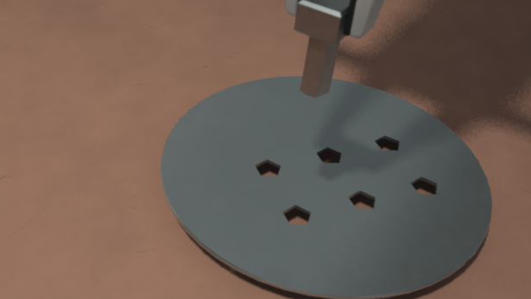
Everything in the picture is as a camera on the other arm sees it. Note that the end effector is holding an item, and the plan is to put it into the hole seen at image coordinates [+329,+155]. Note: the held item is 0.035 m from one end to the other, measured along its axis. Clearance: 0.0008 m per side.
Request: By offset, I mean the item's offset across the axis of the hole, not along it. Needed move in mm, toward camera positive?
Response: -40.7 mm
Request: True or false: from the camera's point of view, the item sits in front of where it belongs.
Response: True
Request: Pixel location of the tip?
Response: x=313, y=90
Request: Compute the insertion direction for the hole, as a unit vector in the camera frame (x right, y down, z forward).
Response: [-0.01, 0.70, 0.71]
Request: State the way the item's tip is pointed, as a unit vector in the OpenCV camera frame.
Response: [-0.01, 0.70, 0.71]
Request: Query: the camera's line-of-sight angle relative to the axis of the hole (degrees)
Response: 51 degrees
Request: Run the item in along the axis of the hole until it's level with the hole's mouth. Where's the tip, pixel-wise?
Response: x=290, y=208
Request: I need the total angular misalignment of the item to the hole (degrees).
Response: 0 degrees
